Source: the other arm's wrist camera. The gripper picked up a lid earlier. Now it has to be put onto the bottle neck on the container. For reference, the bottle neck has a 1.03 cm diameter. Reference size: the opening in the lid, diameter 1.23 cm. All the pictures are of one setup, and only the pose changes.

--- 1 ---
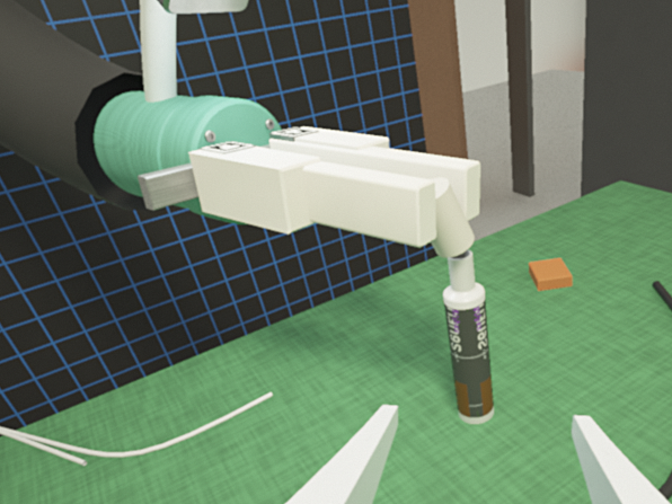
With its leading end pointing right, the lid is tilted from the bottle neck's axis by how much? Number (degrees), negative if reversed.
+17

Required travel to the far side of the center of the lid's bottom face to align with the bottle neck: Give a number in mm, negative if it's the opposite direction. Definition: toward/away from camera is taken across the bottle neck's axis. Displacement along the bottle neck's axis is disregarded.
+1

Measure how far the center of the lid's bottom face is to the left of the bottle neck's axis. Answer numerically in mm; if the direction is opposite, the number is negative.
+1

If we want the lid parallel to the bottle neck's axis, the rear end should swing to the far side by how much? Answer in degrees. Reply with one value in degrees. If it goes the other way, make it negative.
+9

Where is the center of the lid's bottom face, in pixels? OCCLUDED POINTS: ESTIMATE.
(455, 244)

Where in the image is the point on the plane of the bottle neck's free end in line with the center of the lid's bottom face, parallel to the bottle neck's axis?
(456, 256)

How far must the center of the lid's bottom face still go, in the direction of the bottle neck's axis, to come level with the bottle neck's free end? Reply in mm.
5 mm

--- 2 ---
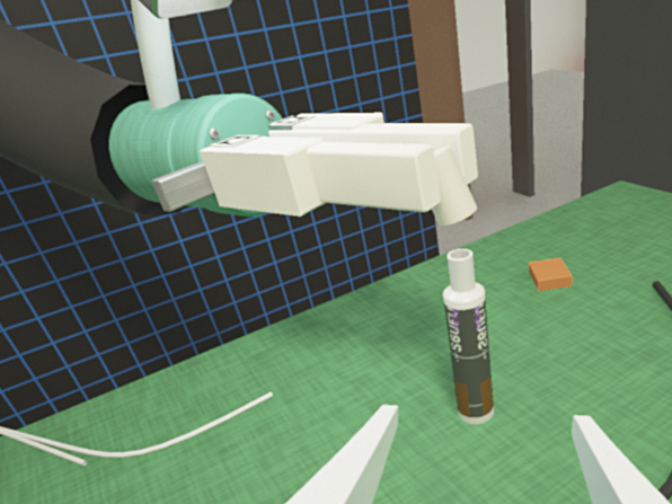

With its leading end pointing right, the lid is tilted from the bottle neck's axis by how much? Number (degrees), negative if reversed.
+19

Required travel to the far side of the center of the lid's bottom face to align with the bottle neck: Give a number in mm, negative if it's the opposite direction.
-5

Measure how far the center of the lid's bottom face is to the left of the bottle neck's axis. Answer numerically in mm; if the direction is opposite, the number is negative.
-1

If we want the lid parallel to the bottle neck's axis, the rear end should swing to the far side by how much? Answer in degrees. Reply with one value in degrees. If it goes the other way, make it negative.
-8

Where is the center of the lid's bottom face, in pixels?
(458, 216)

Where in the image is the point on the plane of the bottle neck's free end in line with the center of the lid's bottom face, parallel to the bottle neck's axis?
(461, 249)

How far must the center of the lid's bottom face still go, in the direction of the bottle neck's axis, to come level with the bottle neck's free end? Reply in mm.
14 mm

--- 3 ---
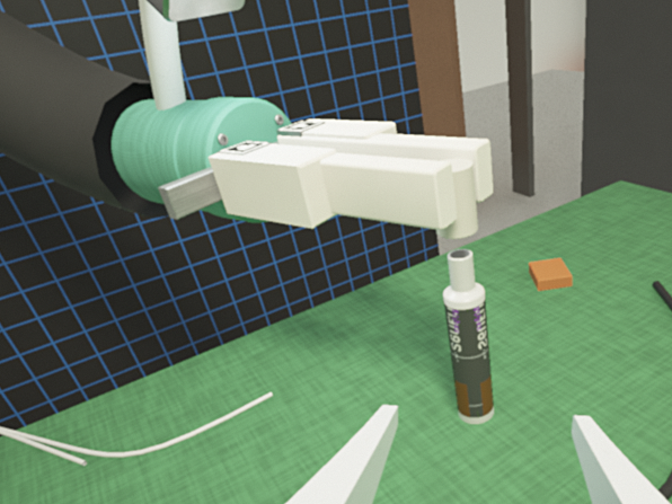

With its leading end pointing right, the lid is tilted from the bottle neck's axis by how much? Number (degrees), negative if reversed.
0

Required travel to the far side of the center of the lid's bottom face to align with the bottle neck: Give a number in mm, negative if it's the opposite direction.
0

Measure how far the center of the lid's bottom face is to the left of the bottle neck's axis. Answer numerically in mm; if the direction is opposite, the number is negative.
0

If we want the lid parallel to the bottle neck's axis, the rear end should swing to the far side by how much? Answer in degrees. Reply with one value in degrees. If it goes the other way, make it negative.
0

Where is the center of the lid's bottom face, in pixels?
(457, 230)

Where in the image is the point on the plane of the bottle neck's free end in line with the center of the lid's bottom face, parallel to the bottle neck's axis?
(459, 254)

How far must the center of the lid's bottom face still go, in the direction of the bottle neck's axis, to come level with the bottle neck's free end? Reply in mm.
11 mm

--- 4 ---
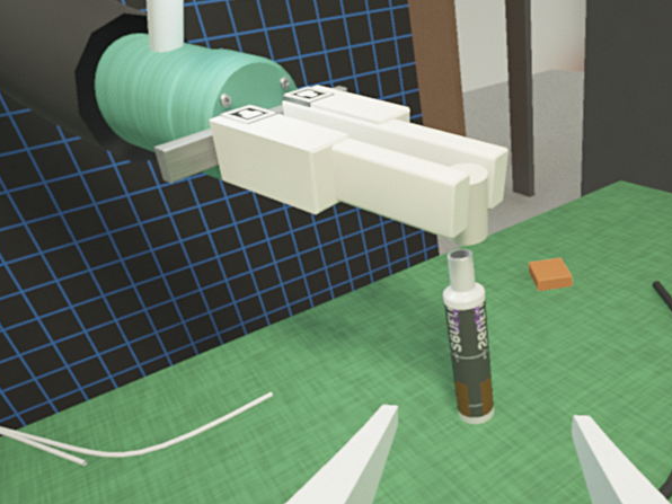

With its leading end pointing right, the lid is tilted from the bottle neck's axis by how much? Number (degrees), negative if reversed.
-3

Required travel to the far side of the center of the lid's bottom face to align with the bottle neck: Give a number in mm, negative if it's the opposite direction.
0

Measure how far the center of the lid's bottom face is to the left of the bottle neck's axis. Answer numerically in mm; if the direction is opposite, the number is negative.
-4

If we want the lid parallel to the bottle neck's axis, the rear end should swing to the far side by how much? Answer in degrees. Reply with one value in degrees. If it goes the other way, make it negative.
+10

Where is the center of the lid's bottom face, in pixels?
(467, 234)

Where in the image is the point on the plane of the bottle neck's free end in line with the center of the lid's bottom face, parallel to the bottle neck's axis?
(469, 253)

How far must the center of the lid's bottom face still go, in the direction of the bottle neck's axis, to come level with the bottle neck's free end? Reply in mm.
9 mm

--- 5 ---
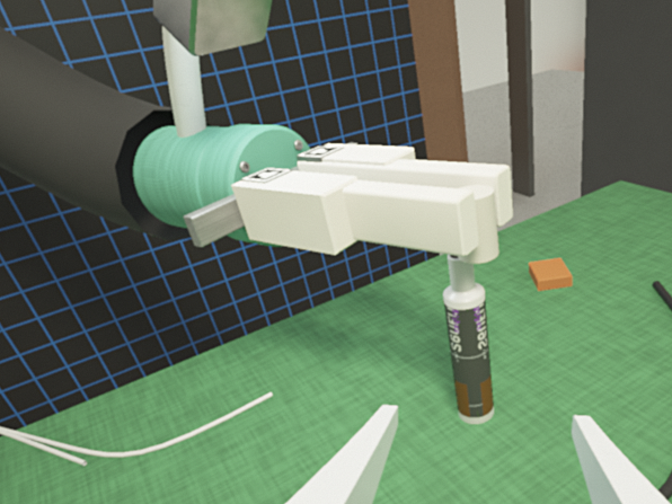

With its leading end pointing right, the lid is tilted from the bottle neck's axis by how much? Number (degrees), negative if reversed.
+1

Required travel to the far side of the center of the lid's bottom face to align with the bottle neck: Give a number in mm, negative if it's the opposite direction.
+3

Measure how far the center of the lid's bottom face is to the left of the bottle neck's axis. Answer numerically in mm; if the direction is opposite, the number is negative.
-8

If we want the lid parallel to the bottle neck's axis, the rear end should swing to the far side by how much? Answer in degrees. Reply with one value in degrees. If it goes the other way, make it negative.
-1

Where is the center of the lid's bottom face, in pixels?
(478, 254)

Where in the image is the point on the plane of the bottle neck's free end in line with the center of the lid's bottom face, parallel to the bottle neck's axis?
(478, 255)

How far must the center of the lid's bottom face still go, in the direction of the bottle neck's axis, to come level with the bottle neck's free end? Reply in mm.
0 mm

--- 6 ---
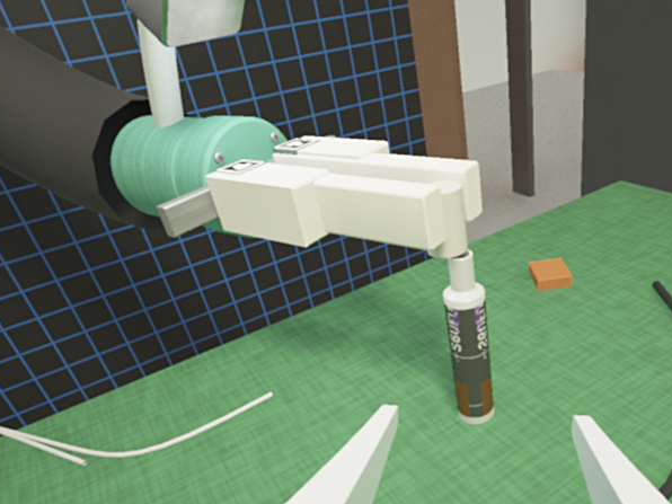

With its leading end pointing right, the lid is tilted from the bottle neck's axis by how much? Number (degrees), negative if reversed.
0

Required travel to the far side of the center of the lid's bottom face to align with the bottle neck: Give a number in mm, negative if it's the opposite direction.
-1

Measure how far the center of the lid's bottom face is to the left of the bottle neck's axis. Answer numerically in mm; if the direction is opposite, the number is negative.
+5

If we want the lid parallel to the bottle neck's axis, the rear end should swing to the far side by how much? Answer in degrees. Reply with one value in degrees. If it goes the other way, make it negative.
-2

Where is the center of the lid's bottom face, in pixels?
(447, 250)

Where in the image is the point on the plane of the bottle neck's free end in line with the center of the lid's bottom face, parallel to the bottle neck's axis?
(448, 254)

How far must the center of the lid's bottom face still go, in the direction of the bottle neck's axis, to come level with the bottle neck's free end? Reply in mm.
2 mm

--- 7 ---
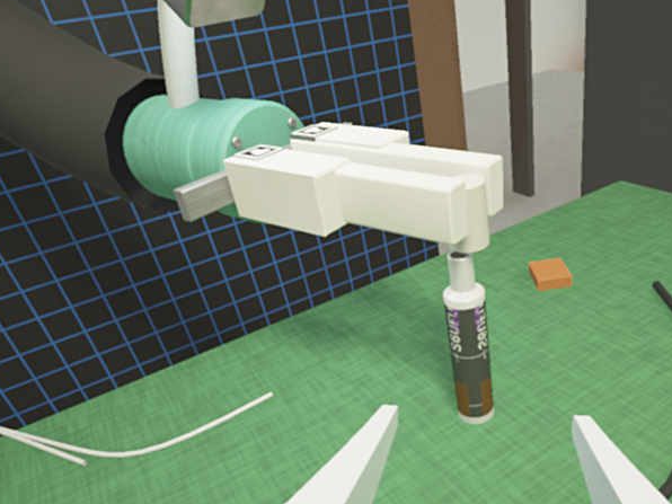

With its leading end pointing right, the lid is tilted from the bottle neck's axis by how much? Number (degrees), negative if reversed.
+1

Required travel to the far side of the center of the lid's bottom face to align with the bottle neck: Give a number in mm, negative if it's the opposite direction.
-2

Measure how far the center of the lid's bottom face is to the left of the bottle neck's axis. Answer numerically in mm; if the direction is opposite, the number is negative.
-4

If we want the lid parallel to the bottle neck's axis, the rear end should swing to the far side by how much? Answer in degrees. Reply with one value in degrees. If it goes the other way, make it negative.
+1

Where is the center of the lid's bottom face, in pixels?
(469, 243)

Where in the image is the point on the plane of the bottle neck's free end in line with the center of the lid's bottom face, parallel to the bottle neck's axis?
(470, 251)

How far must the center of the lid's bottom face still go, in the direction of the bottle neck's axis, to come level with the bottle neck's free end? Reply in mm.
3 mm

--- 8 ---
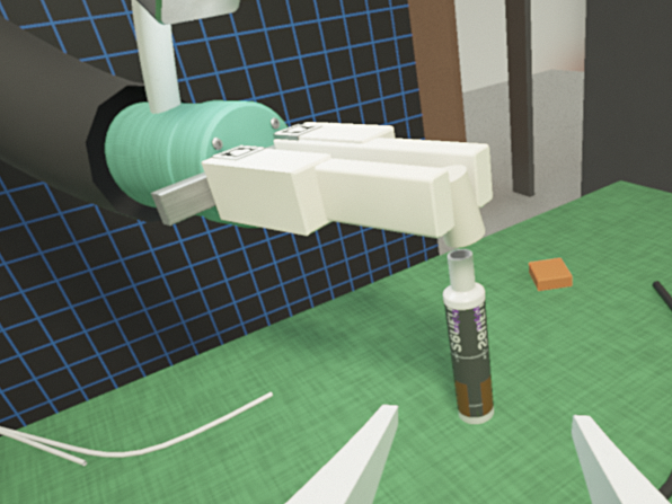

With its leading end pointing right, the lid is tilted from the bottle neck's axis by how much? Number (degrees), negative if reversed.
+12

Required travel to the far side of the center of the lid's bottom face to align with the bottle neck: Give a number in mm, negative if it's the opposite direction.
+4

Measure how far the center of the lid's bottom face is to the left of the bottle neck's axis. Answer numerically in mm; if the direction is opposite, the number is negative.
-3

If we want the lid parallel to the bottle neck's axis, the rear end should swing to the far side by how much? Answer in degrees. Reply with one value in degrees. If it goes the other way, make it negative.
+3

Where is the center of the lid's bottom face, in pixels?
(465, 236)

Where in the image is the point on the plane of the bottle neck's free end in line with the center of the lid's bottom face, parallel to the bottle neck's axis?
(467, 258)

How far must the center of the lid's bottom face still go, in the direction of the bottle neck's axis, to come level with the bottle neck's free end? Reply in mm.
9 mm
